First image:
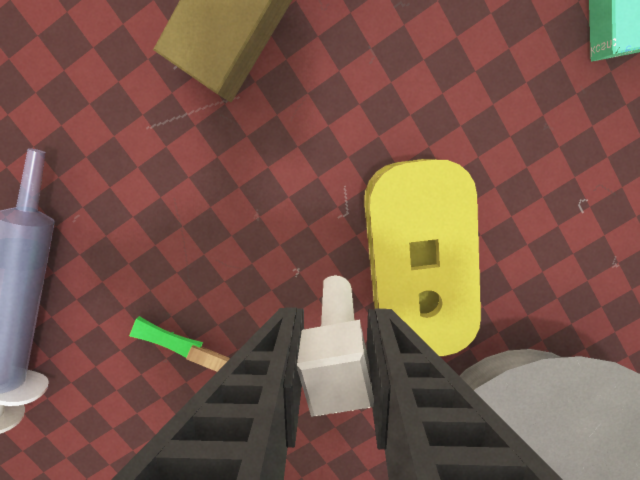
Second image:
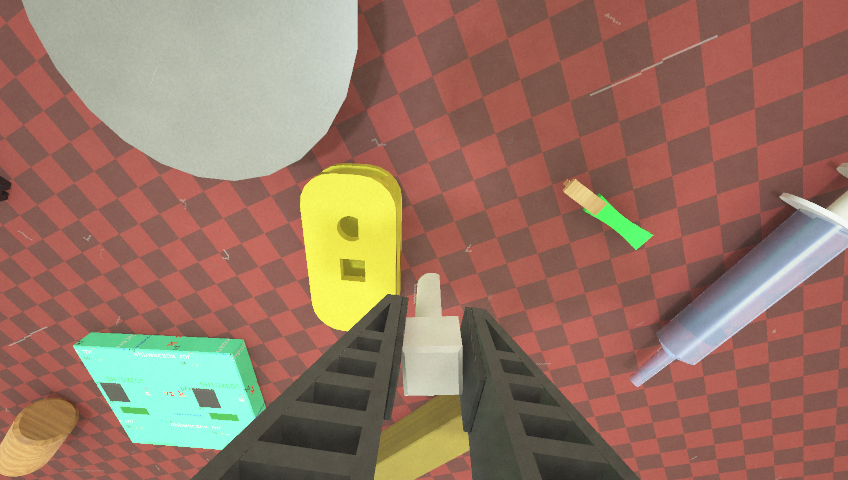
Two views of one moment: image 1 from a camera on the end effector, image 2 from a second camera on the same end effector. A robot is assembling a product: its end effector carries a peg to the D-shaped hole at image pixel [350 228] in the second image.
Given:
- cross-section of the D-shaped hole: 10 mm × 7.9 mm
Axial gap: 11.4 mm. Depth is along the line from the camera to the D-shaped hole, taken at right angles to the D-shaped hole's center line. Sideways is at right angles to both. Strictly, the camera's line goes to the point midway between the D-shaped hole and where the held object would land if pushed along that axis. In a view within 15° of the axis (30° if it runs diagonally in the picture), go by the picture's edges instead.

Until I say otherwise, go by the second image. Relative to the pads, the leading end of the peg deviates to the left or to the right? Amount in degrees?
0 deg

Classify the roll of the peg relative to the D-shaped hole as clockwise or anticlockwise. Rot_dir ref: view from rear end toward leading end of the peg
anticlockwise

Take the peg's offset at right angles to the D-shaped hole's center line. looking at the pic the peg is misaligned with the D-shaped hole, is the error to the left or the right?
to the right

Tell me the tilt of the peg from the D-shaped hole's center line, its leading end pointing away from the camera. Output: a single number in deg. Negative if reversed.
7

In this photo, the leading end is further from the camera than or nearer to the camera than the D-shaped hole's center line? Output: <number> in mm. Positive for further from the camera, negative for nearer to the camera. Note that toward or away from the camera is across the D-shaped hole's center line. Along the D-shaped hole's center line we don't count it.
4.0

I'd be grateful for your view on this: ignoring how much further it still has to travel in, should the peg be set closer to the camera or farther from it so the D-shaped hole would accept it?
closer
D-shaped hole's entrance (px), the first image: [427, 304]
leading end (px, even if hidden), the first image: [335, 289]
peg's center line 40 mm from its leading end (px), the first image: [336, 377]
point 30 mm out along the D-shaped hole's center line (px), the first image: [460, 347]
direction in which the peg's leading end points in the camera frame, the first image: [0.03, -0.34, 0.94]
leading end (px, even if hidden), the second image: [431, 284]
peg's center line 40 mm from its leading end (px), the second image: [432, 364]
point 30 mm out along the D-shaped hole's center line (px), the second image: [321, 272]
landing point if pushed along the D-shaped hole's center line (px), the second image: [433, 267]
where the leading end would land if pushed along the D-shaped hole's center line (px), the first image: [333, 277]
